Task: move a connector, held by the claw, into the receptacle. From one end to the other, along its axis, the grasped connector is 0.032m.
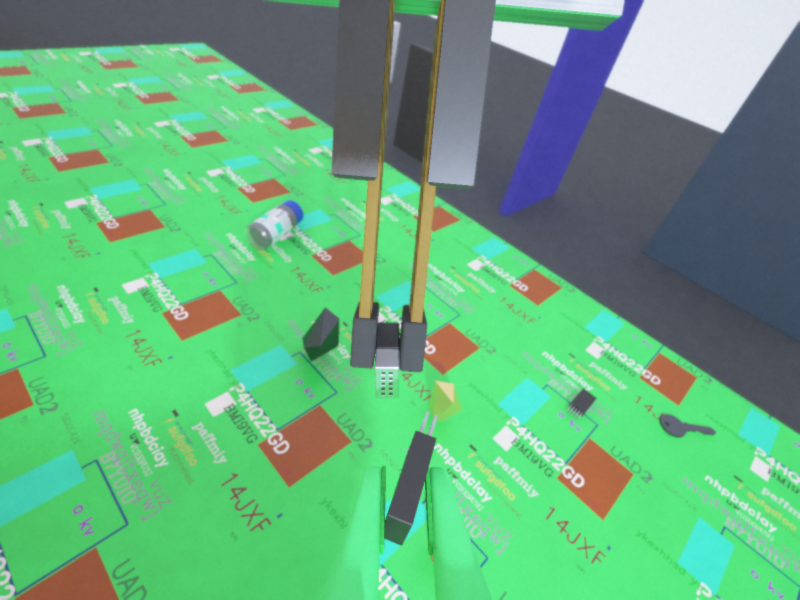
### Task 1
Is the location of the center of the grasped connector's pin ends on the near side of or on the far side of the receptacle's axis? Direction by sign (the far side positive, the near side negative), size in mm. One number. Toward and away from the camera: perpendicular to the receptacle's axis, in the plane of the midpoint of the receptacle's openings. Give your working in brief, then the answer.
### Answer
Leading end at (428, 423), receptacle at (387, 384)
Gap along the axis ≈ 20.8 mm
Pushed straight in, it lands at (424, 371)
Its miss has a component of 12.5 px to the near side
Scale that way ≈ 2.05 px/mm
Offset = 12.5 / 2.05 = 6.1 mm
Answer: -6.1

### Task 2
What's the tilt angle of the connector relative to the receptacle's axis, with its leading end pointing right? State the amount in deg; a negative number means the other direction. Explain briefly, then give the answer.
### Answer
Leading end at (428, 423)
30 mm back along its center line: (397, 524)
If it were straight, that would be at (434, 528)
The difference has a component of 36.9 px left
At about 4.16 px/mm, that's 36.9 / 4.16 = 8.9 mm
Its tail end leans asin(8.9 / 30) = 17° that way, so its leading end points right
Answer: 17

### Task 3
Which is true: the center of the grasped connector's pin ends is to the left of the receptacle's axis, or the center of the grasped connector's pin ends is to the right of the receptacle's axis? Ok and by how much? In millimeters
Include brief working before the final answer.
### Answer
Leading end at (428, 423), receptacle at (387, 384)
Gap along the axis ≈ 20.8 mm
Pushed straight in, it lands at (424, 371)
Its miss has a component of 38.0 px right
Scale that way ≈ 2.99 px/mm
Offset = 38.0 / 2.99 = 12.7 mm
Answer: 12.7 mm right

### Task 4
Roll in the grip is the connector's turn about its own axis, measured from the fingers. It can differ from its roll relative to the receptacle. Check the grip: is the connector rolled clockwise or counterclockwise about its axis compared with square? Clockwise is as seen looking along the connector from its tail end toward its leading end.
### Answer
clockwise

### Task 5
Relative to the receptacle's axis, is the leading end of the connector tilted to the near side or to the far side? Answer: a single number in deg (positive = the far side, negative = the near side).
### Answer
-2

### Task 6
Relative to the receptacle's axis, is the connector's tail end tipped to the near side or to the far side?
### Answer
far side

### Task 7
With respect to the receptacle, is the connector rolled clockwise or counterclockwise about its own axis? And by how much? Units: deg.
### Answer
10° clockwise

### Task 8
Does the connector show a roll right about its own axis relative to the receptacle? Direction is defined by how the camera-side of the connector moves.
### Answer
yes
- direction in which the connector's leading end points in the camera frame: [0.30, -0.60, 0.74]
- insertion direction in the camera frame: [0.01, -0.61, 0.80]
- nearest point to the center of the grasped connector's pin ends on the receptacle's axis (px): (385, 436)
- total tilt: 17°
